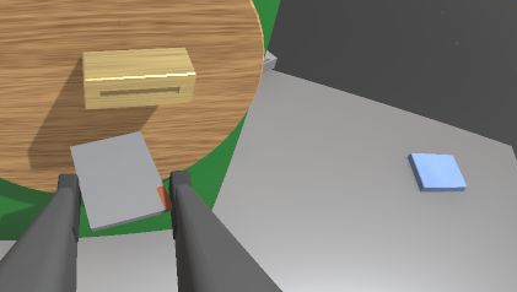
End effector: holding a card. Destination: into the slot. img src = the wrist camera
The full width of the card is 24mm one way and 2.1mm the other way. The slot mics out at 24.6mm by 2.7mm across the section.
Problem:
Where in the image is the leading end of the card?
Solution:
[105, 140]

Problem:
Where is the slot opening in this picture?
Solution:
[140, 92]

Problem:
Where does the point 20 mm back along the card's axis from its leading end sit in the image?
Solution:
[121, 187]

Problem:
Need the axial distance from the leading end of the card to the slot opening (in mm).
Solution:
1.9

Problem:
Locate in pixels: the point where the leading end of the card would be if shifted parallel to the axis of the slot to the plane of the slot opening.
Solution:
[105, 136]

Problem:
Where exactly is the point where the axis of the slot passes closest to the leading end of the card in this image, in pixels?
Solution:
[141, 96]

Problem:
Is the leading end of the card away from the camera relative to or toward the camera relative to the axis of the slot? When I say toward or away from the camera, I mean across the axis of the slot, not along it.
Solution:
Away

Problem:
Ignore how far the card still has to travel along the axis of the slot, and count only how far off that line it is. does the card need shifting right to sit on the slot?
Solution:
yes

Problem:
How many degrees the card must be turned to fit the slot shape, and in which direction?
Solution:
4° clockwise

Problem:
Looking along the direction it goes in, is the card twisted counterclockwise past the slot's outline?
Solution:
Yes.

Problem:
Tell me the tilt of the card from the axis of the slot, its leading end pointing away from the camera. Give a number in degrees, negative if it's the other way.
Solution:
1
